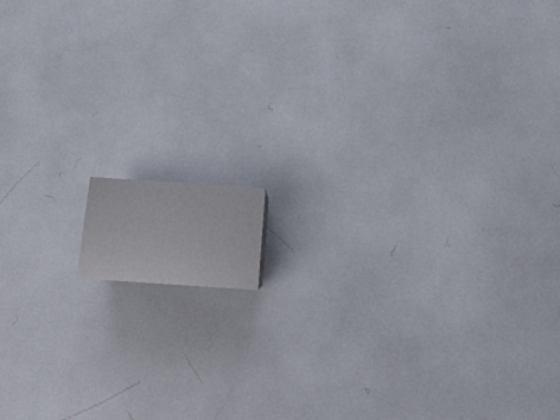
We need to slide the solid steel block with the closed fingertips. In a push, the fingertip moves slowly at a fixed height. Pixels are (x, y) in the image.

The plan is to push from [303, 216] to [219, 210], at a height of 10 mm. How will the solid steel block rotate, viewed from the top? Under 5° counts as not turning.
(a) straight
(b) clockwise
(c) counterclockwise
c
